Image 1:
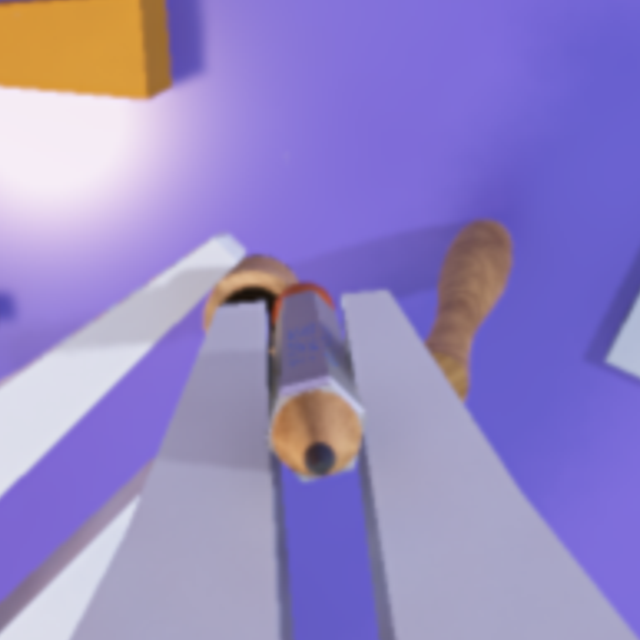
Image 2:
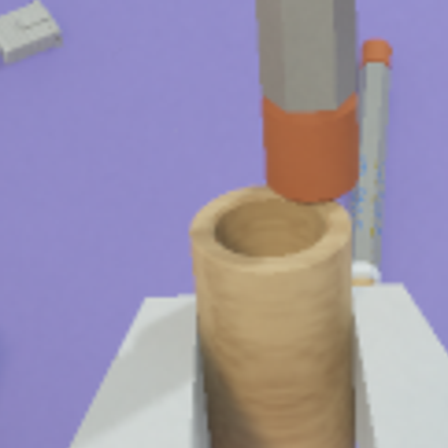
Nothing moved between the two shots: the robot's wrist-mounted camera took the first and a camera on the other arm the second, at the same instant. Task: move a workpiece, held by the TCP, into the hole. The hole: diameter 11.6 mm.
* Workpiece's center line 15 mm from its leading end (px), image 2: (308, 59)
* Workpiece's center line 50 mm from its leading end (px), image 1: (308, 355)
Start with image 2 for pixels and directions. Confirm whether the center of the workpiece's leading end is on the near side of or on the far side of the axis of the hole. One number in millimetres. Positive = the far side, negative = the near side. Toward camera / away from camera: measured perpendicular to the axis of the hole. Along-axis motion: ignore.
7.2
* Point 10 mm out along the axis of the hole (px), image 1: (252, 327)
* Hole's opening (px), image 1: (253, 320)
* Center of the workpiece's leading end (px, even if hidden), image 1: (304, 310)
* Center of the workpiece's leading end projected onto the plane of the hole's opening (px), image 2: (312, 185)
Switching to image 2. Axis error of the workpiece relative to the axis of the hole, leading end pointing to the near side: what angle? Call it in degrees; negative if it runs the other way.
0
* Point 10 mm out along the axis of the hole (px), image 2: (265, 140)
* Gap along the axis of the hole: 0.2 mm
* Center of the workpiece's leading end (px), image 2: (312, 184)
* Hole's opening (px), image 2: (270, 224)
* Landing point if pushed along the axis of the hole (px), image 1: (304, 310)
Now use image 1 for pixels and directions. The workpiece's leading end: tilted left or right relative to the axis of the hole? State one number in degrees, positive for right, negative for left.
0
